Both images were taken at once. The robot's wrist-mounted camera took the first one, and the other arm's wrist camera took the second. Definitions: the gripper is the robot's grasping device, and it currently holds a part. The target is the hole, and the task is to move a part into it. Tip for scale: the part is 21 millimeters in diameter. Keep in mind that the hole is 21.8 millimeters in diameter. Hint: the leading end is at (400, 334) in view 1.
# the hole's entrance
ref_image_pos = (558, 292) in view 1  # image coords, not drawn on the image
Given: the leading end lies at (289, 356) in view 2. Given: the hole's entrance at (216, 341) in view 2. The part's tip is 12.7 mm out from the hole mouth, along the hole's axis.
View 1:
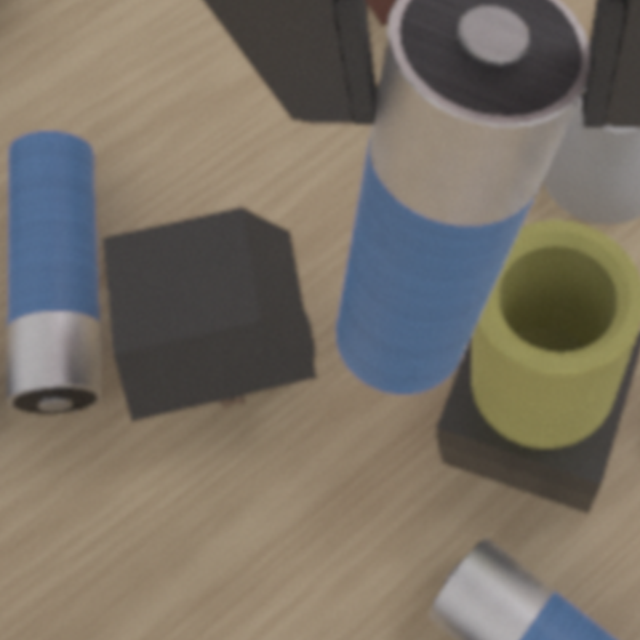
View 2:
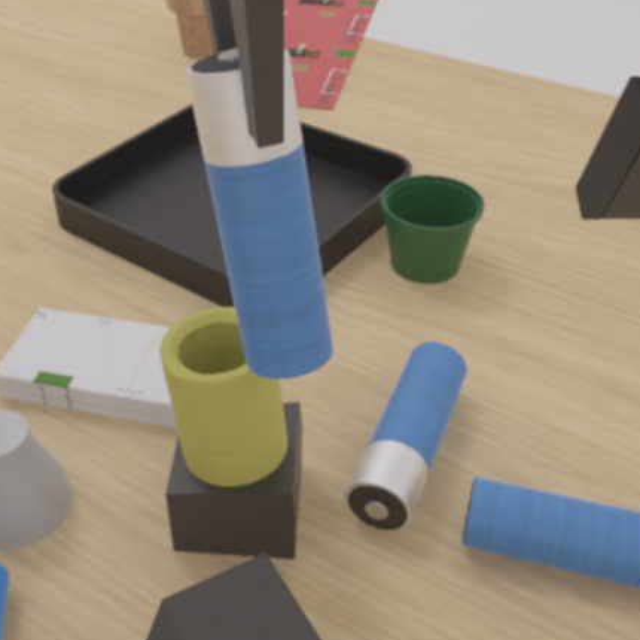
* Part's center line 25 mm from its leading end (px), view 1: (423, 259)
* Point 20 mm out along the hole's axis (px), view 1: (568, 236)
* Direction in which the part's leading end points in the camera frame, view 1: [-0.19, 0.49, 0.85]
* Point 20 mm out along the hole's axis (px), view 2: (205, 282)
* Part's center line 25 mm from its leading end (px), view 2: (272, 261)
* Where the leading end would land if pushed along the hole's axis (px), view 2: (294, 395)
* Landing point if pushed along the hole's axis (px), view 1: (404, 365)
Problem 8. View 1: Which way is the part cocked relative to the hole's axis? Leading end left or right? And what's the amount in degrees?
11° left
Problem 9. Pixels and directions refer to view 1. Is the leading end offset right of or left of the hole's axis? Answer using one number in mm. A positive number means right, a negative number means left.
-26.8
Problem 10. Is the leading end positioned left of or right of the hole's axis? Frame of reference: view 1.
Left
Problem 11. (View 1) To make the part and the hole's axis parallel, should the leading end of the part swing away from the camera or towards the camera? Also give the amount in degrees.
1° away
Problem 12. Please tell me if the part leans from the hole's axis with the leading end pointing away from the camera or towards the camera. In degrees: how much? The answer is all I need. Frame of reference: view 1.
1° towards
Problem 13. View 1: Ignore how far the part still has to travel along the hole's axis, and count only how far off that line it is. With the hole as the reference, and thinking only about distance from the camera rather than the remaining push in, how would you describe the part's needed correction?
Further from the camera
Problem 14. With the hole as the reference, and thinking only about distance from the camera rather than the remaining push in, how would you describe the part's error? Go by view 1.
Closer to the camera than the target
